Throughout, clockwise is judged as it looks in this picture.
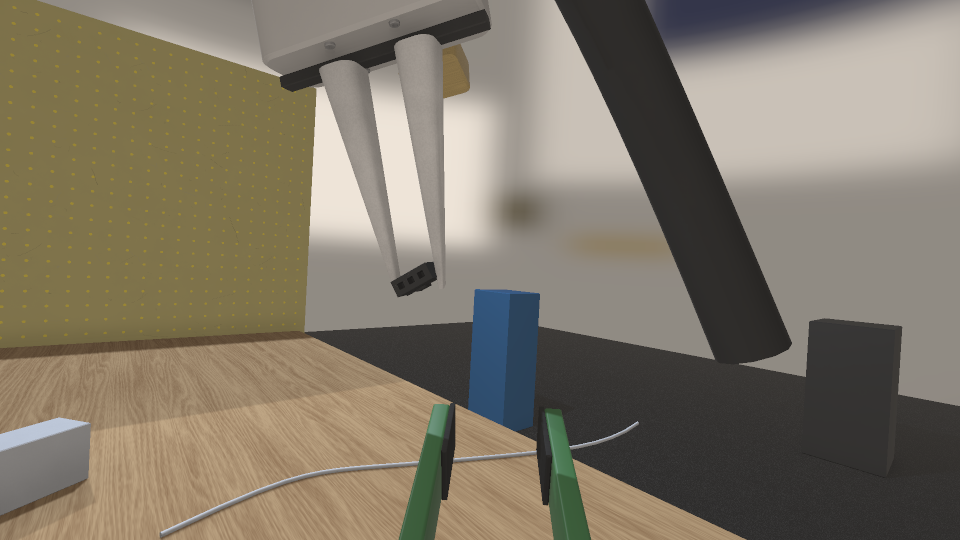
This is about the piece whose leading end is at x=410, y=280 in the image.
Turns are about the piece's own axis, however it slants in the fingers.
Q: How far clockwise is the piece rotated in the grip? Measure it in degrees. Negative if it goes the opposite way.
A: -19

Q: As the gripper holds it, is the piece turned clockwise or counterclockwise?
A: Counterclockwise
